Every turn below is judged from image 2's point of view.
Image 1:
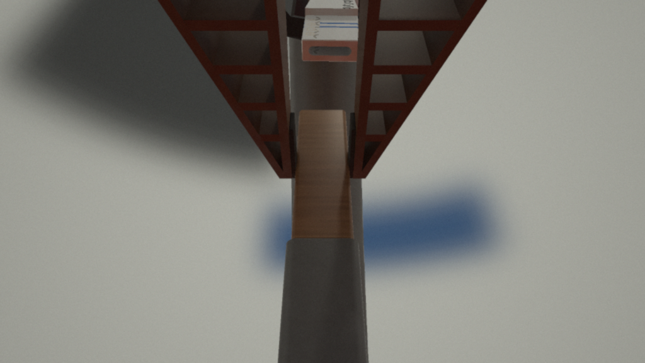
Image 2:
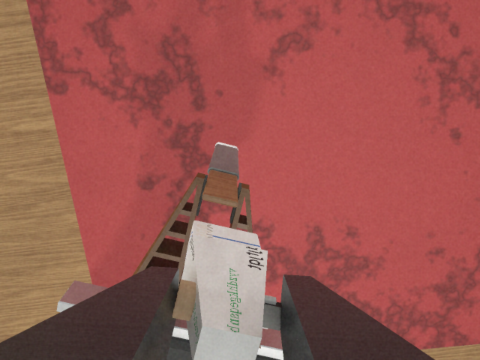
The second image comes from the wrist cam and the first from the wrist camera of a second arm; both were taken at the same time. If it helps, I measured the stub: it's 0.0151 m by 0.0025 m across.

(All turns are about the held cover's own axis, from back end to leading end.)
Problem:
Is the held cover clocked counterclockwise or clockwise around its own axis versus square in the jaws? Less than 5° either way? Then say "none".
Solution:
clockwise

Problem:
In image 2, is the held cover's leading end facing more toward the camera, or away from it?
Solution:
away

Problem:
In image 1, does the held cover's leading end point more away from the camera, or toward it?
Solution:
toward
